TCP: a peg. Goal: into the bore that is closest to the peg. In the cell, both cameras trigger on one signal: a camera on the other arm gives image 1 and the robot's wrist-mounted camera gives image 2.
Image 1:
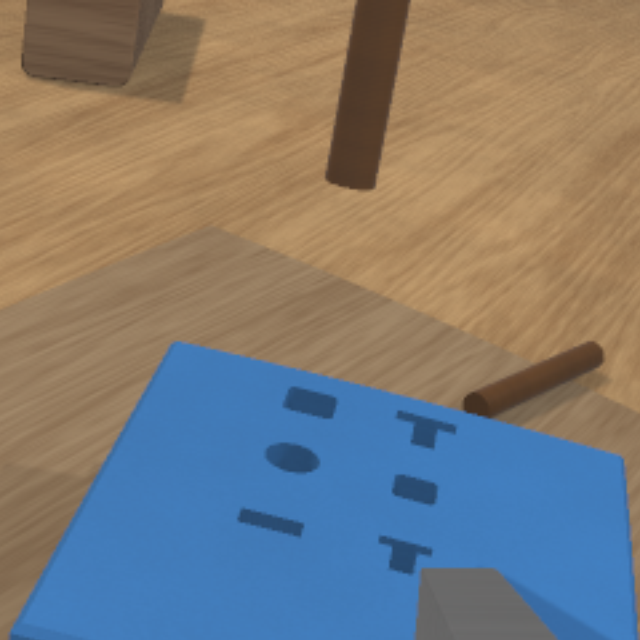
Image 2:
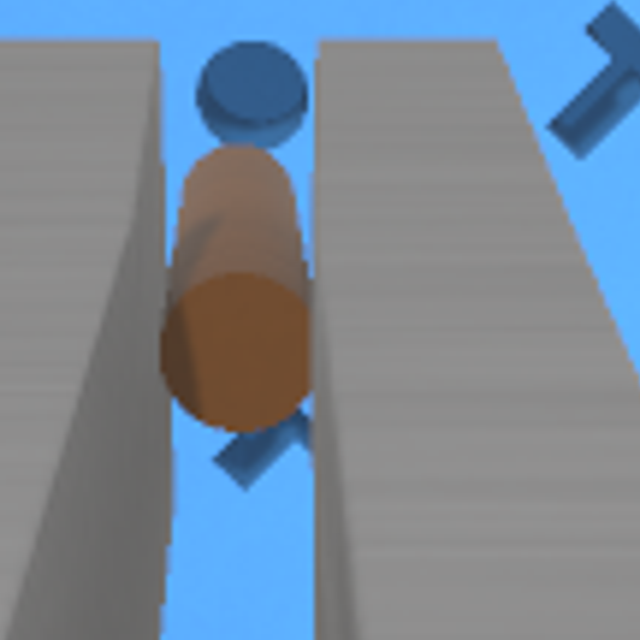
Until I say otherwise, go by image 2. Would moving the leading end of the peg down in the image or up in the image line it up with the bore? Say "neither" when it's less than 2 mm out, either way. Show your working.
Tip at (238, 201), bore at (252, 96)
Gap along the axis ≈ 41.4 mm
Pushed straight in, it lands at (259, 85)
Its miss has a component of 10.7 px up in the image
Scale that way ≈ 14.2 px/mm
Offset = 10.7 / 14.2 = 0.8 mm
Answer: neither

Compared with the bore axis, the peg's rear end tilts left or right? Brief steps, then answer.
Tip at (238, 201)
50 mm back along its center line: (239, 349)
If it were straight, that would be at (194, 441)
The difference has a component of 46.7 px right
At about 24.72 px/mm, that's 46.7 / 24.72 = 1.9 mm
Its rear end leans asin(1.9 / 50) = 2° that way, so its tip points left
Answer: right

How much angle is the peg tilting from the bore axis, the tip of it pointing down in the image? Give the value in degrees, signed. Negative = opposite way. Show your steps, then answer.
Tip at (238, 201)
50 mm back along its center line: (239, 349)
If it were straight, that would be at (194, 441)
The difference has a component of 90.1 px up in the image
At about 23.89 px/mm, that's 90.1 / 23.89 = 3.8 mm
Its rear end leans asin(3.8 / 50) = 4° that way, so its tip points down in the image
Answer: 4
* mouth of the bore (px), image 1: (292, 457)
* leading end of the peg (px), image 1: (349, 182)
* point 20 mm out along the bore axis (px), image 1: (319, 332)
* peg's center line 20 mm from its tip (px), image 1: (377, 31)
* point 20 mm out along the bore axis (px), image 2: (242, 147)
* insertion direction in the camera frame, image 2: [0.00, -0.25, 0.97]
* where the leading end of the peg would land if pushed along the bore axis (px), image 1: (292, 454)

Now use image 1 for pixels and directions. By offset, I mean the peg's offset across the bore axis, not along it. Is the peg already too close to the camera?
No

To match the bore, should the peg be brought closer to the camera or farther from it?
Closer
